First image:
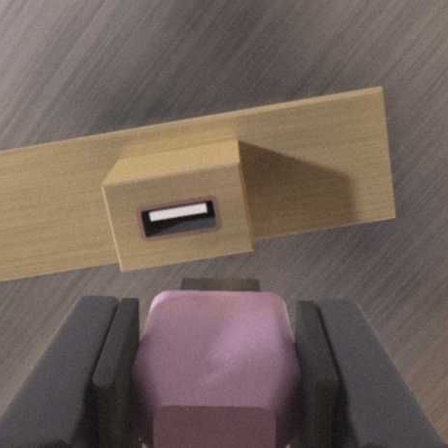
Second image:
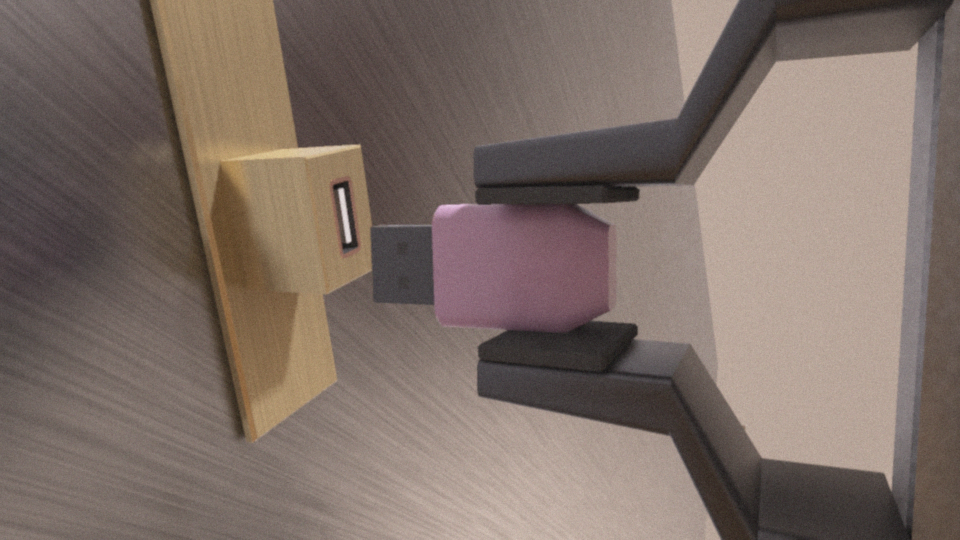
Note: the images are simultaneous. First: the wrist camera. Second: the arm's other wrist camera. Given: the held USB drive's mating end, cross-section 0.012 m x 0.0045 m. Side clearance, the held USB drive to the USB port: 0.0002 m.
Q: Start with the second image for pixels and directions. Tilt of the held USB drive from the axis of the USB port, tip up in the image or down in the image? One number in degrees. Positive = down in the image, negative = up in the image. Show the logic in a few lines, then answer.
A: Tip at (377,263)
30 mm back along its center line: (562,266)
If it were straight, that would be at (558,269)
The difference has a component of 2.9 px up in the image
At about 7.08 px/mm, that's 2.9 / 7.08 = 0.4 mm
Its tail end leans asin(0.4 / 30) = 1° that way, so its tip points down in the image
=> +1

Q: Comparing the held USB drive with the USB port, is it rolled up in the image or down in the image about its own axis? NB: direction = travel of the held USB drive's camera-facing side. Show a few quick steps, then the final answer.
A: Across its tip, its midline runs from (376,225) to (379,300)
Matched to the USB port, that would run from (372,226) to (382,299)
So it's rolled about 11° up in the image
=> up

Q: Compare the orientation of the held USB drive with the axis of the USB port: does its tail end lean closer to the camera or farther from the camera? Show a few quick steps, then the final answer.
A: If it were straight, the held USB drive would be seen about 56° from end-on
It's seen about 60° from end-on
Its tail end leans 60 - 56 = 4° farther from the camera, so its tip points closer to the camera
=> farther

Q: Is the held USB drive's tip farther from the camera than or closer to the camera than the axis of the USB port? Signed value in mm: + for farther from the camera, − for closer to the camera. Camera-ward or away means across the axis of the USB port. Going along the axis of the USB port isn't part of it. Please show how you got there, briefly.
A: The second image: tip at (377,263), USB port at (345,217)
The first image: tip at (219,291), USB port at (178,218)
Let g be the gap along the axis, d the offset away from the second image's camera, and s the offset downward in the second image
s ≈ 7.7 mm
In the second image it looks 4.9 mm out along the axis: 0.8 g + 0.59 d - 0.02 s = 4.9
In the first image it looks 9.6 mm out along the axis: 0.33 g - 0.94 d - 0.12 s = 9.6
Solving: g = 11.6 mm, d = -7.1 mm
=> -7.1

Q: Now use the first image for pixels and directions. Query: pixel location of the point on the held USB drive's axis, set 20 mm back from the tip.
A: (217,352)

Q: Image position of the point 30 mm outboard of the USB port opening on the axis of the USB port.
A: (161,297)

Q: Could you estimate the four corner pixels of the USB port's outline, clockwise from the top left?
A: (139,211), (212,199), (217,226), (145,238)

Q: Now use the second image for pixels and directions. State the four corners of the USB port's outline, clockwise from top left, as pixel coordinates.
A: (331,184), (348,179), (358,247), (342,254)

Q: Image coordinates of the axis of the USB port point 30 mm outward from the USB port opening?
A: (502,216)

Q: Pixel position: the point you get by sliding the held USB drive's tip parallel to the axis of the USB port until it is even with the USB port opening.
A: (319,261)

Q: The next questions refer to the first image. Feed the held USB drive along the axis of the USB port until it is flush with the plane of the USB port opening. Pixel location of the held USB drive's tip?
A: (220,262)

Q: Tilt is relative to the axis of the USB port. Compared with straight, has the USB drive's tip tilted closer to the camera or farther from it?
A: Farther from the camera.
